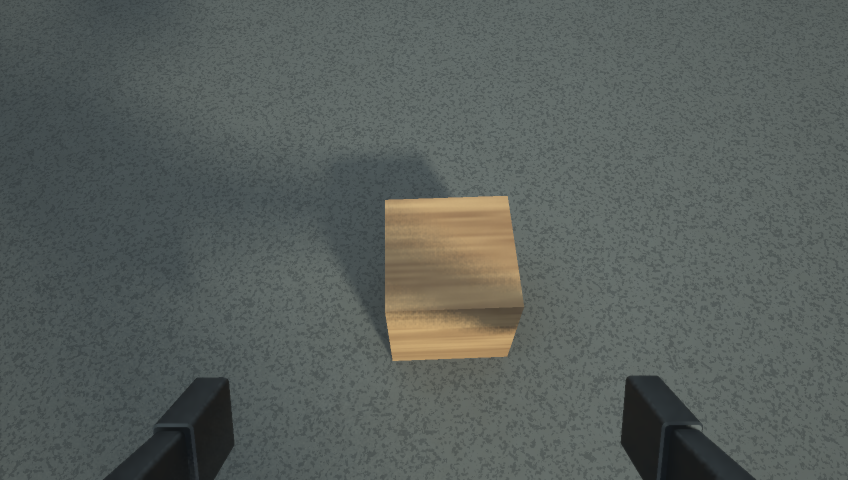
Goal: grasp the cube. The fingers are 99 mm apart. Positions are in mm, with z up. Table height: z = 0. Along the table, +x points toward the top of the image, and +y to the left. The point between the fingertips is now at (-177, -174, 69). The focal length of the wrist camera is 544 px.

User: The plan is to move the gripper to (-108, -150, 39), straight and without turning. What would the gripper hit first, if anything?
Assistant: The cube

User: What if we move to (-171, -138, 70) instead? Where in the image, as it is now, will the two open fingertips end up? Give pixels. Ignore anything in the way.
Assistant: (95, 389) and (478, 388)

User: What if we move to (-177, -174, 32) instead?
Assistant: (267, 444) and (587, 442)
